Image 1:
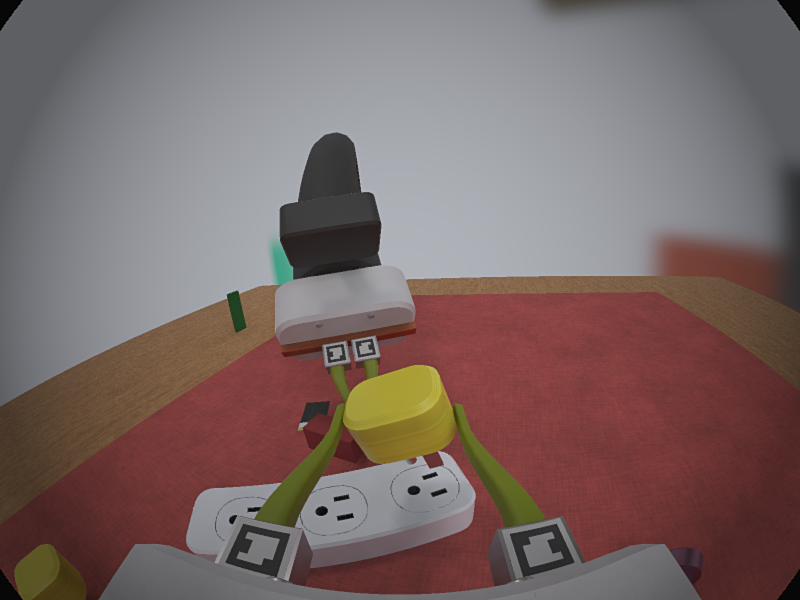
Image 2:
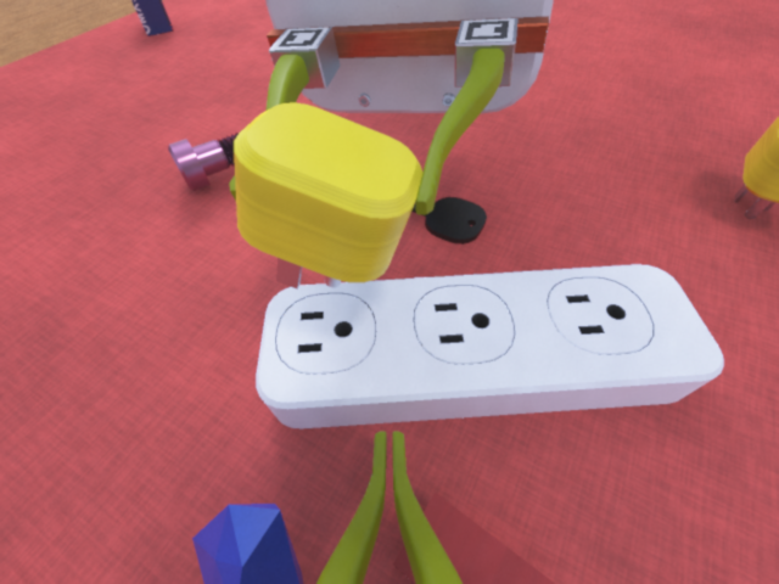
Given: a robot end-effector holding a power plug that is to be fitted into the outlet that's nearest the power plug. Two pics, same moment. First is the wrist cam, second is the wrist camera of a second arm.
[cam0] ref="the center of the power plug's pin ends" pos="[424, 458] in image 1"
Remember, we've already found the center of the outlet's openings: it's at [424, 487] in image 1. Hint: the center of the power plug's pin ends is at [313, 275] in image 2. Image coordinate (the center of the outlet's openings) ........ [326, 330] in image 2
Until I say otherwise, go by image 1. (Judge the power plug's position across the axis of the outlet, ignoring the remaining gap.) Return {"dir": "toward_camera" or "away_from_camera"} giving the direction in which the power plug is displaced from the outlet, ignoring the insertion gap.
{"dir": "toward_camera"}
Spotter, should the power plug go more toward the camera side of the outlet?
No
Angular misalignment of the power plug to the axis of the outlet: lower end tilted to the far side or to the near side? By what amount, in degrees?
far side, 5.9°
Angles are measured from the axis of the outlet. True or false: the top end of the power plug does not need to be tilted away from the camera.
False
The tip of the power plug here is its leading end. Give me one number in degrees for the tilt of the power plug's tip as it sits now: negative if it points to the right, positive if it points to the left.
-15.9°
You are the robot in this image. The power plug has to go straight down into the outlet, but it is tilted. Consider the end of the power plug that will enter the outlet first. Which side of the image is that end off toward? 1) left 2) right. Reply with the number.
2
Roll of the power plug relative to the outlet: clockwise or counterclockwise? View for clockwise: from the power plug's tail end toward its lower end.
clockwise
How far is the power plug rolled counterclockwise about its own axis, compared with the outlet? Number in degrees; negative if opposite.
-18.0
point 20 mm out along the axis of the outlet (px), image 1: [422, 461]
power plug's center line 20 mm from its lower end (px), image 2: [322, 225]
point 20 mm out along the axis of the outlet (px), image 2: [315, 296]
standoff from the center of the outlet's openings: 26 mm
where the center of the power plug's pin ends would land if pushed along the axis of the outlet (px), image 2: [326, 321]
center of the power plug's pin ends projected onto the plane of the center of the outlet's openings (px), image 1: [427, 491]
